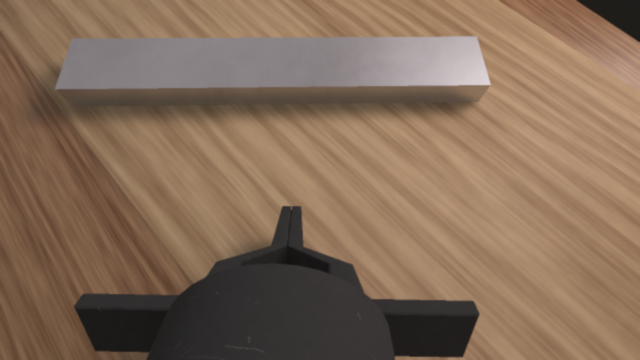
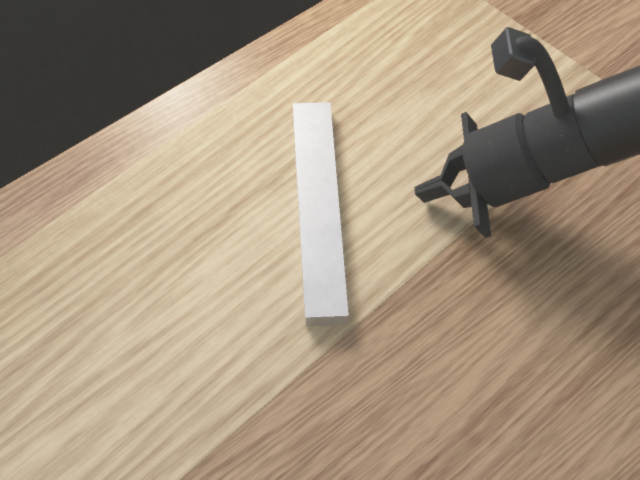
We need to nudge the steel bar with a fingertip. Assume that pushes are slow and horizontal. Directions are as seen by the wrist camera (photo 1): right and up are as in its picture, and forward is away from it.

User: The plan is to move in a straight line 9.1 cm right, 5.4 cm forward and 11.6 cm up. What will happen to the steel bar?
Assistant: It slides, and turns counterclockwise by about 20° (seen from above).
